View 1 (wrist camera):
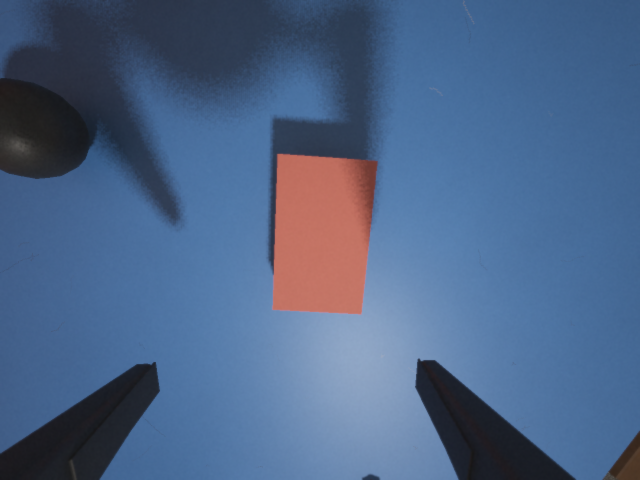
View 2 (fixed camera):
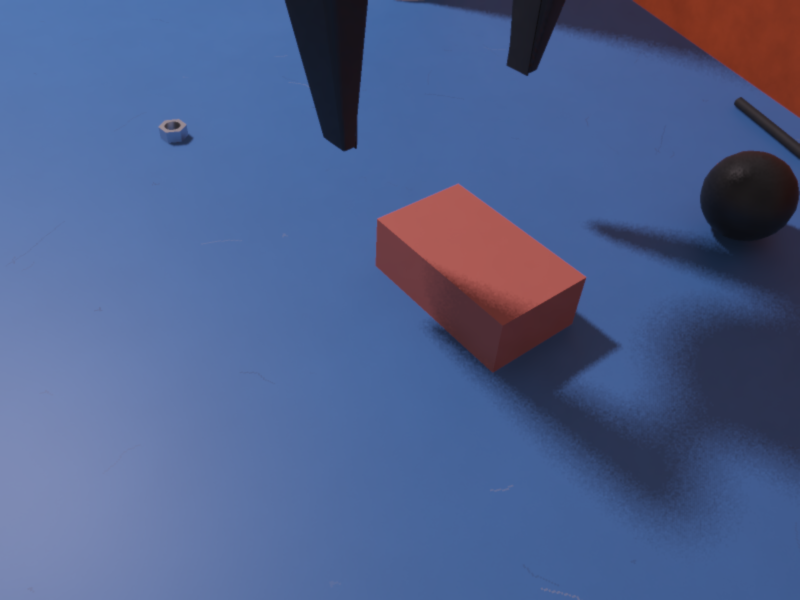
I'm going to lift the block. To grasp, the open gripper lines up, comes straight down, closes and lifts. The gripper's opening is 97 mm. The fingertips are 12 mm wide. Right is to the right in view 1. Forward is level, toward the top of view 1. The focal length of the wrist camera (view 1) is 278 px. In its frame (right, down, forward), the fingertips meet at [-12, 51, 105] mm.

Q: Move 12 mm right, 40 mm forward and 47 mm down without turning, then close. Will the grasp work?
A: Yes
